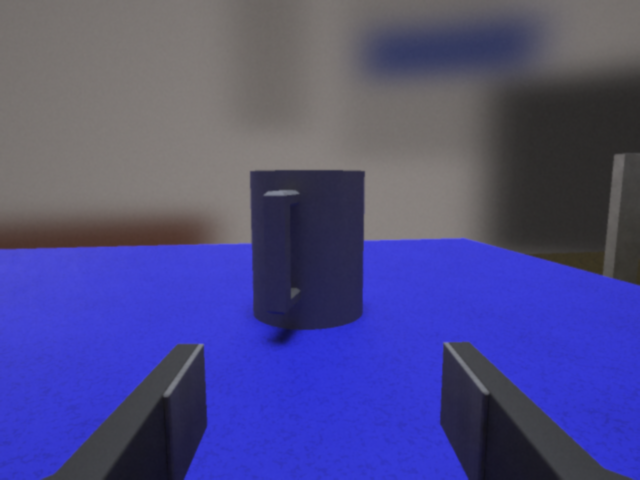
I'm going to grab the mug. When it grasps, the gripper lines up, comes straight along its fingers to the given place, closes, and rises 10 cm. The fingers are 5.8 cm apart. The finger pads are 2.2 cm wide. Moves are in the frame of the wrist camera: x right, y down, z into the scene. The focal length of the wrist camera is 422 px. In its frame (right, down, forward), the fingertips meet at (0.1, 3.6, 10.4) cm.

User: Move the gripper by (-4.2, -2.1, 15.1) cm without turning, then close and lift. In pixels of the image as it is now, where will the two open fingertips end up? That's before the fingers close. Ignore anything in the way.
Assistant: (203, 264) and (299, 264)

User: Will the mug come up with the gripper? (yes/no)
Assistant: yes
